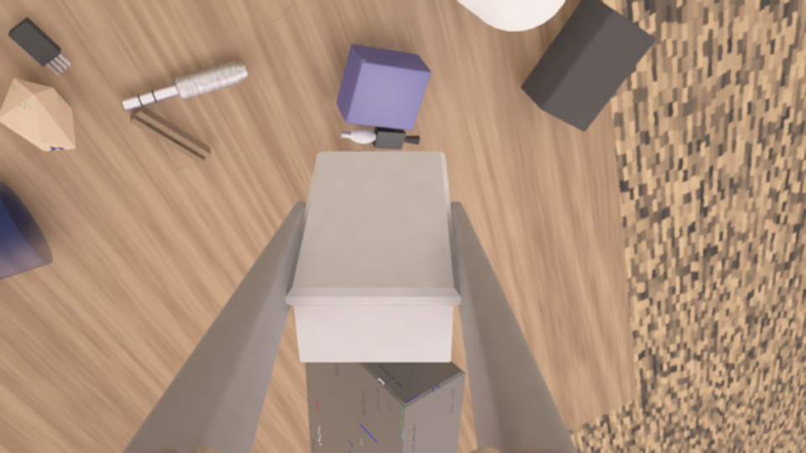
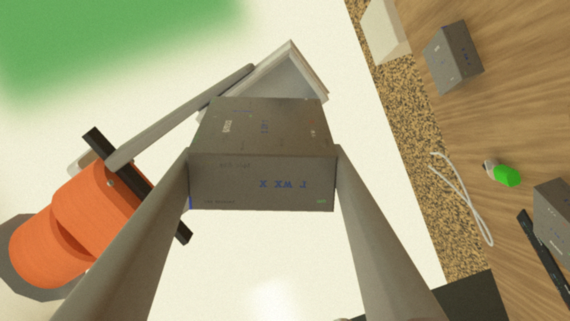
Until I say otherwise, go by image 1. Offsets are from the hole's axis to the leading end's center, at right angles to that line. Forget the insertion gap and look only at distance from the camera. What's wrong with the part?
Too far from the camera.

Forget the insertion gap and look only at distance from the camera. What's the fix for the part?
Move it toward the camera.

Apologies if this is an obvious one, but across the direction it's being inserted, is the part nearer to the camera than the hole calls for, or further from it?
further

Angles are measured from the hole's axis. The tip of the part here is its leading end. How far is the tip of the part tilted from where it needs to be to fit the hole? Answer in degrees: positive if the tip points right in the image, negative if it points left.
+2°

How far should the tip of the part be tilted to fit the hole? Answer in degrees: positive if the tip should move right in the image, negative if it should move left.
-2°
